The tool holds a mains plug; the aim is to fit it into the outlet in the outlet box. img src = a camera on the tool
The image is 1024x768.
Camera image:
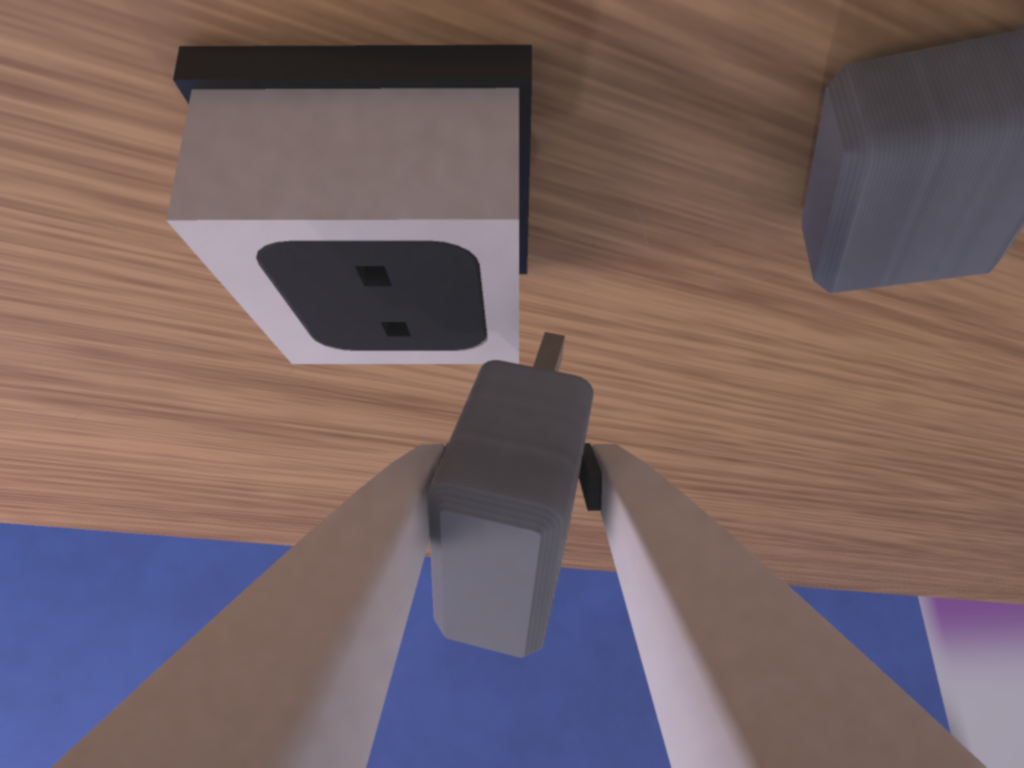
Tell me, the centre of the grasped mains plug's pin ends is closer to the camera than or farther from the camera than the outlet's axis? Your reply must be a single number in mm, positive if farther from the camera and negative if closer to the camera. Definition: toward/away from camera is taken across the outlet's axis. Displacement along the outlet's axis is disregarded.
18.8

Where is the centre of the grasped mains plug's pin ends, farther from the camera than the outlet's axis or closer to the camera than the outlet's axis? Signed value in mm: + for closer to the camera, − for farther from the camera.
-18.8

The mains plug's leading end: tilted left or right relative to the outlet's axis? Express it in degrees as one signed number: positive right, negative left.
15

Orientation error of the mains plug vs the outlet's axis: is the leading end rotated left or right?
right

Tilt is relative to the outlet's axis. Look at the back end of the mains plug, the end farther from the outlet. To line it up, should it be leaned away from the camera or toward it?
Away

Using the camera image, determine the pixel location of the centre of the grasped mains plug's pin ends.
(549, 385)

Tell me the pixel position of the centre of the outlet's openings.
(386, 305)

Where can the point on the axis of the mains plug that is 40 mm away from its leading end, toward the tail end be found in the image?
(501, 542)

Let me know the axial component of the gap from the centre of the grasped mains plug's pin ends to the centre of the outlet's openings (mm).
8.3 mm

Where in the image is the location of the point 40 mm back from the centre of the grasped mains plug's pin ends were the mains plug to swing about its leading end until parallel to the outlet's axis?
(552, 586)
